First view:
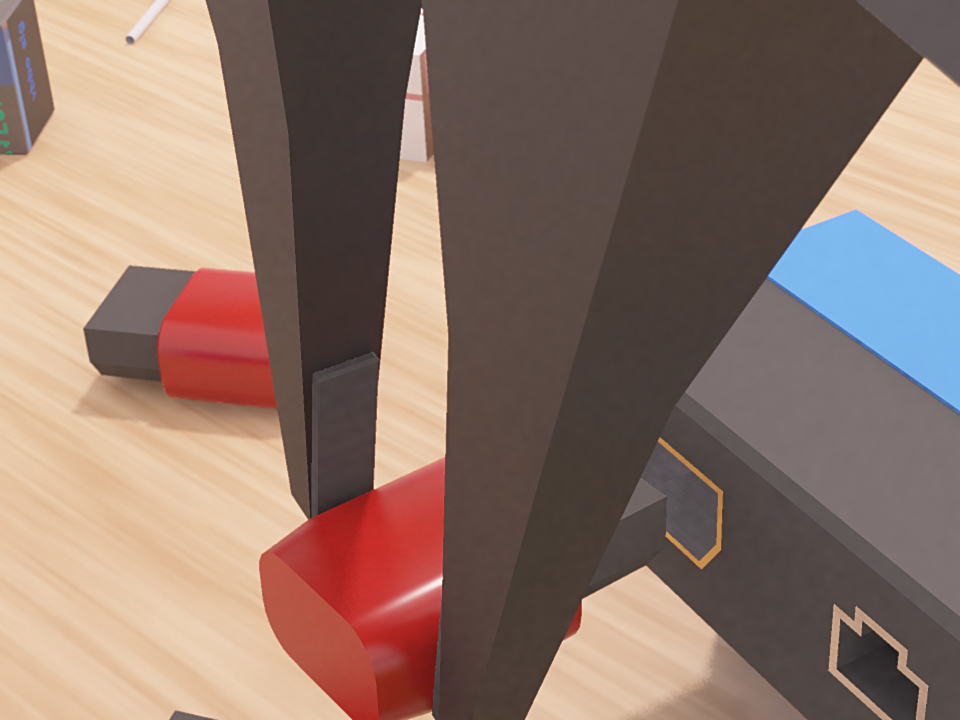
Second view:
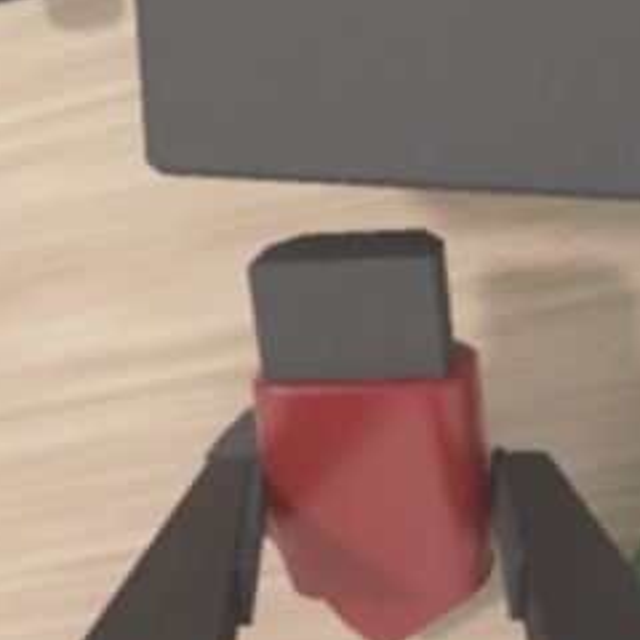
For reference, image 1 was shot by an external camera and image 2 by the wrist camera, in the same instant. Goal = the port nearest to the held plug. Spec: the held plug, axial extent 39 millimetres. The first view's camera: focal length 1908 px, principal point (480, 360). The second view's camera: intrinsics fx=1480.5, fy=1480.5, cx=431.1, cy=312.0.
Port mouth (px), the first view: (664, 488)
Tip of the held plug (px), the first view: (608, 494)
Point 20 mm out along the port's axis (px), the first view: (519, 549)
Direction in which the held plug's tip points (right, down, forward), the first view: [0.80, -0.35, 0.49]
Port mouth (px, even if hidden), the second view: (341, 150)
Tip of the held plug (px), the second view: (350, 244)
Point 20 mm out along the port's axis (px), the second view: (345, 323)
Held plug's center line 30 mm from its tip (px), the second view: (381, 498)
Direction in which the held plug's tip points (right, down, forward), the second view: [-0.10, -0.94, -0.32]
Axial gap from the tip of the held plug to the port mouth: 9.1 mm
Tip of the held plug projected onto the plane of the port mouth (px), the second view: (349, 162)
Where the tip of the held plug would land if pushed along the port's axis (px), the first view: (674, 466)
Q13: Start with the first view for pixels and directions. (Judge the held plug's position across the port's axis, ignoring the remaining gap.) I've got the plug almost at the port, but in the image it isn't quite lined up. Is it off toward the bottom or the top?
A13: top
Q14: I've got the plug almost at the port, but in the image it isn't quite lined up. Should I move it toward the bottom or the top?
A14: bottom
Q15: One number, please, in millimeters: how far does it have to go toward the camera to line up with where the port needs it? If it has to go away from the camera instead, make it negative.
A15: -4.5 mm
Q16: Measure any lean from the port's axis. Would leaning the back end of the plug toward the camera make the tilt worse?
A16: Yes
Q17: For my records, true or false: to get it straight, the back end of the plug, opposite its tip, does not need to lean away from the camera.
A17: False
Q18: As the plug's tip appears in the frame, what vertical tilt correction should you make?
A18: Tip tilted down
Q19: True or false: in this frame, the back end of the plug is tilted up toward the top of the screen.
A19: False
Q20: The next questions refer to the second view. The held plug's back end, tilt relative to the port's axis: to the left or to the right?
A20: Right
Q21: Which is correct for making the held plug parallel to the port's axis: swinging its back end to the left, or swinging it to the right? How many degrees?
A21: Left, 6°
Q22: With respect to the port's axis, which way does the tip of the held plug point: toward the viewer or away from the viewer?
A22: Away
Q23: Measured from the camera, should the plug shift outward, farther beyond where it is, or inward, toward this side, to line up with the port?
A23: Outward
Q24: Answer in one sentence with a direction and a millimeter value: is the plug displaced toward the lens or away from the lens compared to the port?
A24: It is displaced 4.8 mm toward the lens.
